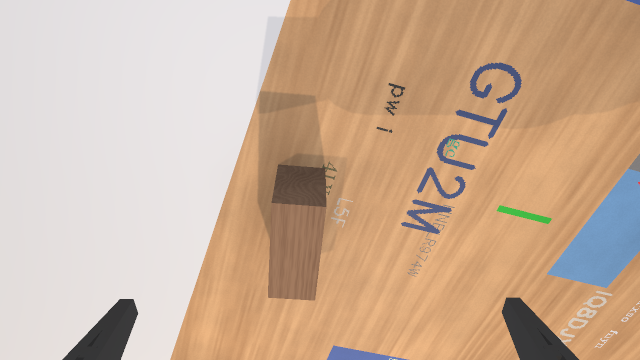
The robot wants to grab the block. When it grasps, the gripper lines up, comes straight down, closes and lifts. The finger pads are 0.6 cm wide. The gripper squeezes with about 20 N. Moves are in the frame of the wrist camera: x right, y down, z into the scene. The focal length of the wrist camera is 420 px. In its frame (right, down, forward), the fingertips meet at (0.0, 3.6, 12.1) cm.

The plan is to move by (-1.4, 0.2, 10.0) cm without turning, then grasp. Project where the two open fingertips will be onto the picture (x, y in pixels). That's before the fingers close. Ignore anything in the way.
(191, 252) and (393, 251)

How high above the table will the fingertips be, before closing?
1.7 cm

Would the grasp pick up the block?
Yes.
